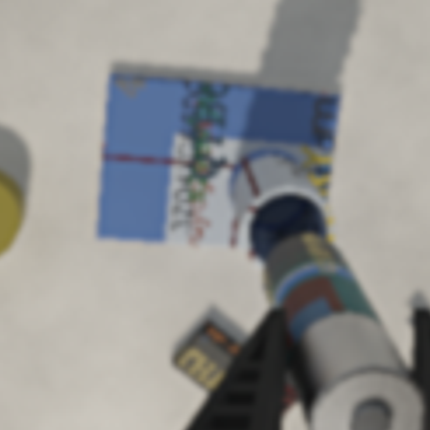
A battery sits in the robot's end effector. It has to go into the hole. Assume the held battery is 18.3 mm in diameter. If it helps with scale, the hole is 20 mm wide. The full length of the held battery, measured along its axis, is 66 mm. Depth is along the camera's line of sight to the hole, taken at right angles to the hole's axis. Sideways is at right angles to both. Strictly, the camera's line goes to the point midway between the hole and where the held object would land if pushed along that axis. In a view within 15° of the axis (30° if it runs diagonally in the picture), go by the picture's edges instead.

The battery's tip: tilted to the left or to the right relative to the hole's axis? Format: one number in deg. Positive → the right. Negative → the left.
0
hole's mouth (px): x=288, y=231
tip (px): x=304, y=275
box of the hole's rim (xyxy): [247, 192, 328, 270]
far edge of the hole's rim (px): x=304, y=267
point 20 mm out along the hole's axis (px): x=299, y=256
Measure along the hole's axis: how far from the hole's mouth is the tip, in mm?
Can't tell exactly at this size: roughly 28 to 53 mm. A closer look would help.
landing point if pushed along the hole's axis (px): x=285, y=230
